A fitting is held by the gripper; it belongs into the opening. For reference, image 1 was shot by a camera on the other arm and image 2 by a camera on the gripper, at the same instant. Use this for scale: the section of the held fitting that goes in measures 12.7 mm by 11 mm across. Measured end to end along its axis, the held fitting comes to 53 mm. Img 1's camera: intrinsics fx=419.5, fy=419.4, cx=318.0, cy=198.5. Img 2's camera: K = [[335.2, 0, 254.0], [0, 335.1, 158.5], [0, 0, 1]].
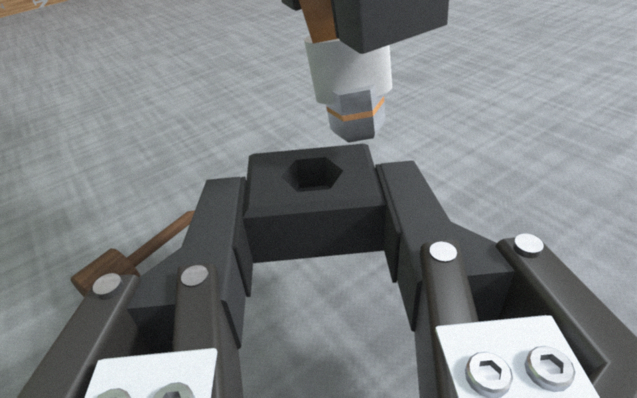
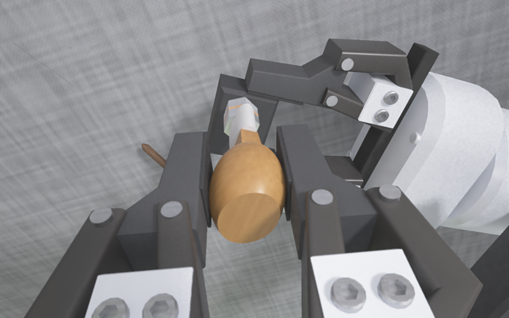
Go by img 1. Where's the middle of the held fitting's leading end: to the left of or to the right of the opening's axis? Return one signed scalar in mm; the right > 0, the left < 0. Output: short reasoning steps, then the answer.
Tip at [358, 129], opening at [312, 173]
Gap along the axis ≈ 8.1 mm
Pushed straight in, it lands at [358, 158]
Its miss has a component of 47.1 px to the right
Scale that way ≈ 4.21 px/mm
Offset = 47.1 / 4.21 = 11.2 mm
Final answer: 11.2
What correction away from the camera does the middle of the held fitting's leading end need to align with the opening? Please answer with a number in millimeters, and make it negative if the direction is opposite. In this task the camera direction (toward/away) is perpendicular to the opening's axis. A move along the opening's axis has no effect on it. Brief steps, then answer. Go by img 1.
Img 1: tip at [358, 129], opening at [312, 173]
Img 2: tip at [240, 109], opening at [242, 128]
Let g be the gap along the axis, d the offset away from img 1's camera, and s the offset to the right in img 1
s ≈ 11.2 mm
In img 1 it looks 9.2 mm out along the axis: 0.81 g + 0.59 d - 0.04 s = 9.2
In img 2 it looks 0.2 mm across the axis (right is positive): -0.9 d + 0.44 s = 0.2
Solving: g = 8.1 mm, d = 5.3 mm
Final answer: -5.3
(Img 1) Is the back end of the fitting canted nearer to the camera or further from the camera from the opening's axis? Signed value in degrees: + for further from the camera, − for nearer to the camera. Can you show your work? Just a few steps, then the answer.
Tip at [358, 129]
10 mm back along its center line: [353, 89]
If it were straight, that would be at [358, 88]
The difference has a component of 0.3 px nearer to the camera
At about 2.08 px/mm, that's 0.3 / 2.08 = 0.1 mm
Its back end leans asin(0.1 / 10) = 1° that way, so its tip points further from the camera
Final answer: -1
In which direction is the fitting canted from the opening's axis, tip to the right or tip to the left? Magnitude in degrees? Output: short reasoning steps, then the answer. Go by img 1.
Tip at [358, 129]
10 mm back along its center line: [353, 89]
If it were straight, that would be at [358, 88]
The difference has a component of 5.3 px to the left
At about 4.68 px/mm, that's 5.3 / 4.68 = 1.1 mm
Its back end leans asin(1.1 / 10) = 6° that way, so its tip points to the right
Final answer: right, 6°
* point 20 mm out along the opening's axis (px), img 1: [304, 94]
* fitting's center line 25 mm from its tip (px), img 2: [243, 151]
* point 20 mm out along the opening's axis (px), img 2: [246, 154]
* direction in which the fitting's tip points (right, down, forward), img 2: [-0.07, -0.65, 0.76]
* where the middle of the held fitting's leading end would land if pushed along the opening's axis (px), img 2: [238, 100]
